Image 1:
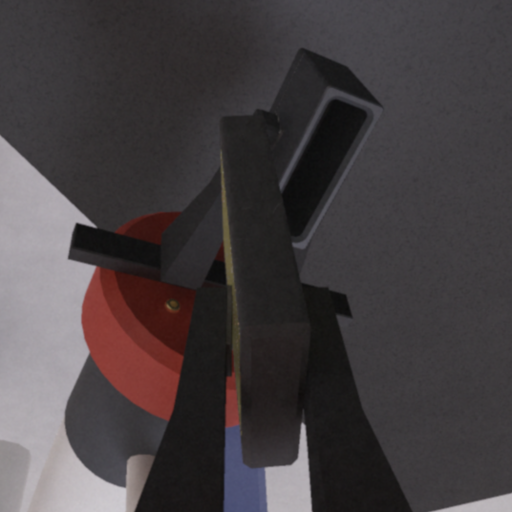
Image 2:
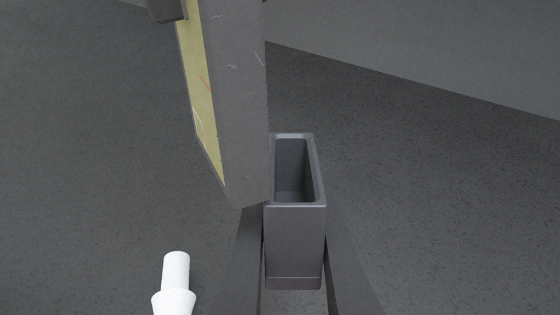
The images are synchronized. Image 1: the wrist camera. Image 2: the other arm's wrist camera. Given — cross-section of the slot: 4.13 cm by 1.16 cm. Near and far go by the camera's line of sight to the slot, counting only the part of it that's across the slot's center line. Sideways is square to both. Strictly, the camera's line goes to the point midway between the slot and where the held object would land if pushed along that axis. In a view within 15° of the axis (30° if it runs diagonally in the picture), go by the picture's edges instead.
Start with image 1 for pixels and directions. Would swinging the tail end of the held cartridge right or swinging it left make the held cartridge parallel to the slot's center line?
right

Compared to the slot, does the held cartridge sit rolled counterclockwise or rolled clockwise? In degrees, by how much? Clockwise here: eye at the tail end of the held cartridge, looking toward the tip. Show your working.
Across its tip, its midline runs from (226, 183) to (257, 182)
Matched to the slot, that would run from (228, 178) to (256, 187)
So it's rolled about 25° counterclockwise
So: counterclockwise, 25 degrees

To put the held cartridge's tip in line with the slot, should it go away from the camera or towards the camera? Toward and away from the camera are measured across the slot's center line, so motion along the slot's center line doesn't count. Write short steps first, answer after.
Image 1: tip at (242, 182), slot at (315, 174)
Image 2: tip at (229, 166), slot at (292, 162)
Let g be the gap along the axis, d the offset away from image 1's camera, and s the offset to the right in image 1
s ≈ -18.8 mm
In image 1 it looks -7.2 mm out along the axis: 0.53 g + 0.84 d + 0.09 s = -7.2
In image 2 it looks -1.6 mm out along the axis: 0.87 g - 0.33 d + 0.36 s = -1.6
Solving: g = 2.8 mm, d = -8.3 mm
So: away

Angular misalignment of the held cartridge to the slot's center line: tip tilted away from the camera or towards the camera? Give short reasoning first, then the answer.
Tip at (242, 182)
50 mm back along its center line: (262, 324)
If it were straight, that would be at (280, 305)
The difference has a component of 12.0 px away from the camera
At about 3.8 px/mm, that's 12.0 / 3.8 = 3.2 mm
Its tail end leans asin(3.2 / 50) = 4° that way, so its tip points towards the camera
So: towards

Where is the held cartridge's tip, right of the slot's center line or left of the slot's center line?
left
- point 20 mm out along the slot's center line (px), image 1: (335, 213)
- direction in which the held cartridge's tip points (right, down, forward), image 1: [-0.09, -0.64, 0.76]
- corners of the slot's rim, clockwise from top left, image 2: (275, 135), (306, 135), (316, 199), (273, 199)
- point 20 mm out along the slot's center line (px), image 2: (293, 103)
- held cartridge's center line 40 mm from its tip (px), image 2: (211, 28)
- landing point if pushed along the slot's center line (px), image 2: (230, 174)
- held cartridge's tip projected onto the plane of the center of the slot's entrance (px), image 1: (240, 177)

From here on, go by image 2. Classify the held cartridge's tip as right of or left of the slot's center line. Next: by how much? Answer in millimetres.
left, 19.5 mm

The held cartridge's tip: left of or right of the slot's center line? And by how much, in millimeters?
left, 19.5 mm
